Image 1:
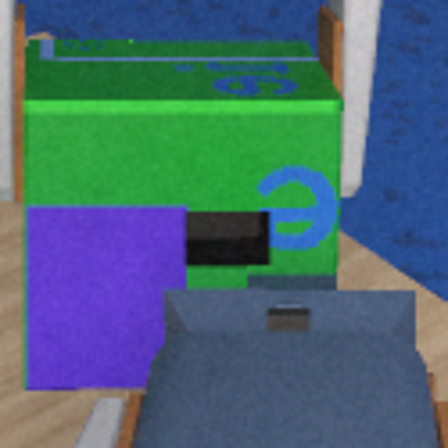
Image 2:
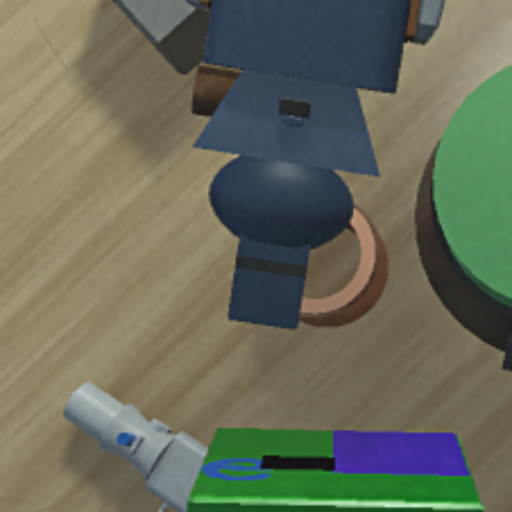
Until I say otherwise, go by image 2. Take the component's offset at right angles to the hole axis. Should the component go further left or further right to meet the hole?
right

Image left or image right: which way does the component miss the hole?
Image left

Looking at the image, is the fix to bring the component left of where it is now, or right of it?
The fix is to bring it right.

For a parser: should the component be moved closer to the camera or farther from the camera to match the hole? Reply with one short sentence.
It should be moved closer to the camera.

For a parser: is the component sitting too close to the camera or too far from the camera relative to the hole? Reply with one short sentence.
It is too far from the camera.

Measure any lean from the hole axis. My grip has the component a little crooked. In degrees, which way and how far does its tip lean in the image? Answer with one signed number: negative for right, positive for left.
8°
